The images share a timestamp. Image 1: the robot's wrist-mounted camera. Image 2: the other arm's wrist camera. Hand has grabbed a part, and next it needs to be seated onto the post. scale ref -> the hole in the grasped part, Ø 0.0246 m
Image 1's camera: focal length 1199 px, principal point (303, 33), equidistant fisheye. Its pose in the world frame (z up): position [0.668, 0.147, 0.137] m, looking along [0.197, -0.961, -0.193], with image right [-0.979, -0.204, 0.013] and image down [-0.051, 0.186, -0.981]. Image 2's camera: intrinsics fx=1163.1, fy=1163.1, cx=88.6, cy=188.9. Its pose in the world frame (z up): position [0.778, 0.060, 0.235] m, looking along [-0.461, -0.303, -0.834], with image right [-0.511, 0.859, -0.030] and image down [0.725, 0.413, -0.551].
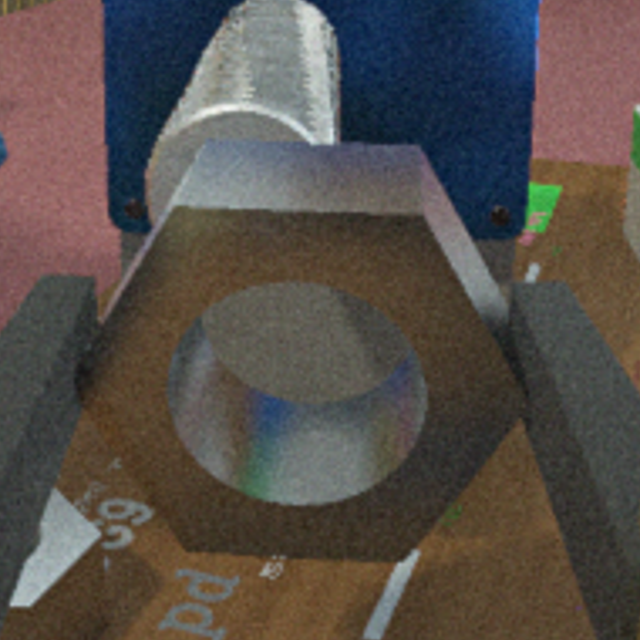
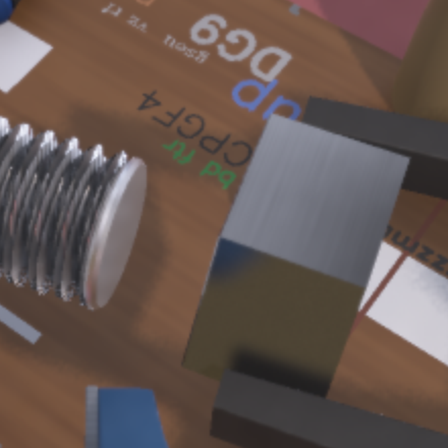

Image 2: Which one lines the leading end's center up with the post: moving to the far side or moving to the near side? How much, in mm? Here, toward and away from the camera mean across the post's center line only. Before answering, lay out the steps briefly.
Image 2: leading end at (231, 242), post at (122, 235)
Image 1: leading end at (310, 307), post at (240, 197)
Let g be the gap along the axis, d the offset away from image 2's camera, and s the offset downward in image 2
s ≈ -3.8 mm
In image 2 it looks 16.2 mm out along the axis: 0.98 g + 0.18 d = 16.2
In image 1 it looks 10.3 mm across the axis (right is positive): 0.69 d - 0.73 s = 10.3
Solving: g = 14.5 mm, d = 10.9 mm
Answer: 10.9 mm to the near side
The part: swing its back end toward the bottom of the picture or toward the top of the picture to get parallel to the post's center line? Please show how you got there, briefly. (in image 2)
Leading end at (231, 242)
20 mm back along its center line: (359, 287)
If it were straight, that would be at (361, 281)
The difference has a component of 6.3 px toward the bottom of the picture
At about 6.74 px/mm, that's 6.3 / 6.74 = 0.9 mm
Its back end leans asin(0.9 / 20) = 3° that way, so its leading end points toward the top of the picture
Answer: up
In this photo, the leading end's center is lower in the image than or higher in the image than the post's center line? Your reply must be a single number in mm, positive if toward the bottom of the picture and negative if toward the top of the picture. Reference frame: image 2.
-3.8
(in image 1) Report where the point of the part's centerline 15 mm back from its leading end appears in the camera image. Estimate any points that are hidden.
(300, 372)
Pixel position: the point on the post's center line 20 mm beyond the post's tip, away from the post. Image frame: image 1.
(224, 260)
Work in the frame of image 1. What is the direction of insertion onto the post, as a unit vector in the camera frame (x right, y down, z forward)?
[0.03, -0.19, 0.98]
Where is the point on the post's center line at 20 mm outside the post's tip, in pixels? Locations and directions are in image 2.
(255, 276)
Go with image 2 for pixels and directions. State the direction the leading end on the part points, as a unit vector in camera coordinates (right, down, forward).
[-0.92, -0.32, 0.22]
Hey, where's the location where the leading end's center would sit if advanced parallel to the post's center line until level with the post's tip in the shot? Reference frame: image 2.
(142, 215)
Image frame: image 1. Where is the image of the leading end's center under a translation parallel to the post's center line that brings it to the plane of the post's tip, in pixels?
(313, 258)
